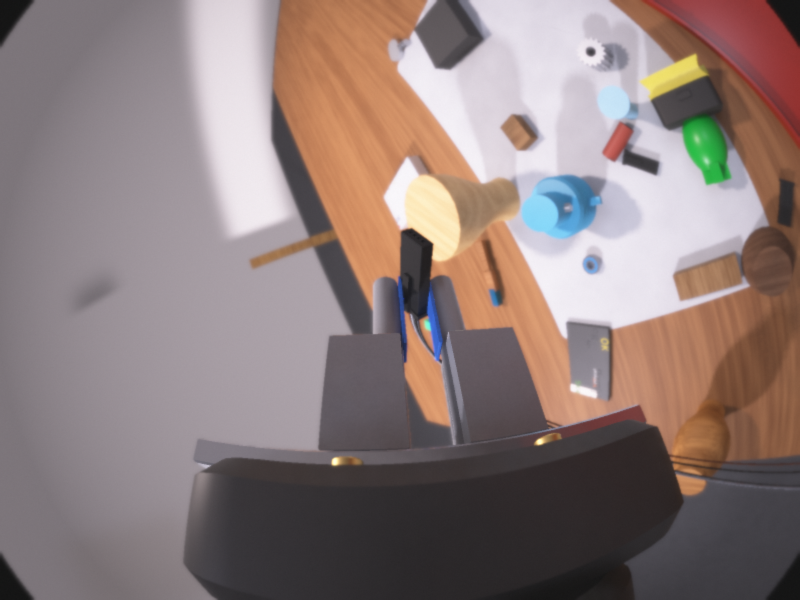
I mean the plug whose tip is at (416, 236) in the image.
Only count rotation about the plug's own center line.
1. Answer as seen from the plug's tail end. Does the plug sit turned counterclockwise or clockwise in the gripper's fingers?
Clockwise
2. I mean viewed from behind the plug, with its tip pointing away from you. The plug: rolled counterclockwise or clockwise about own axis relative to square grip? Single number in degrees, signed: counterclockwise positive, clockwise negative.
-30
